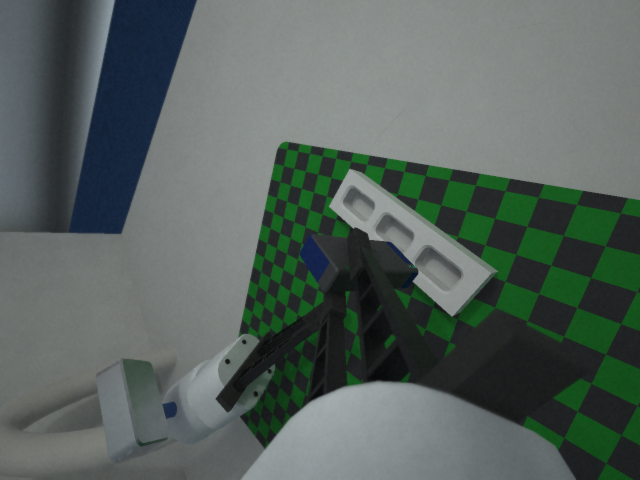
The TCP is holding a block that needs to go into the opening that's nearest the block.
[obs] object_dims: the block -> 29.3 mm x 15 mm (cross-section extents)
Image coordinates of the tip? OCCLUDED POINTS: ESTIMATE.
(398,264)

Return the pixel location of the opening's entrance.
(435,269)

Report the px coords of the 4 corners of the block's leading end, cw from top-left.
(390,242), (419,271), (406,287), (379,257)

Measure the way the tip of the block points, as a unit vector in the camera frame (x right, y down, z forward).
[0.77, 0.07, 0.63]

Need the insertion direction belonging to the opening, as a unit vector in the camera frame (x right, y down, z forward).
[0.67, 0.01, 0.74]

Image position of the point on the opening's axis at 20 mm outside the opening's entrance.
(425,270)

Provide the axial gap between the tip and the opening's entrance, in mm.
59

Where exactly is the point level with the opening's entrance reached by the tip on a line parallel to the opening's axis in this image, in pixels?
(434,260)

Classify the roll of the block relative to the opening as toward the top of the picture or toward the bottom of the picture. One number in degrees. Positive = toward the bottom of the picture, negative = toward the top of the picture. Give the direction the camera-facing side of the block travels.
2

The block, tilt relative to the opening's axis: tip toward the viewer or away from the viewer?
Toward

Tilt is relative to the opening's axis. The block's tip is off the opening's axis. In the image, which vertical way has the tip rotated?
Down

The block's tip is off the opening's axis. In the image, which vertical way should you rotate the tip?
Up

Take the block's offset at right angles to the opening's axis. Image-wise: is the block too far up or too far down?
Too far up
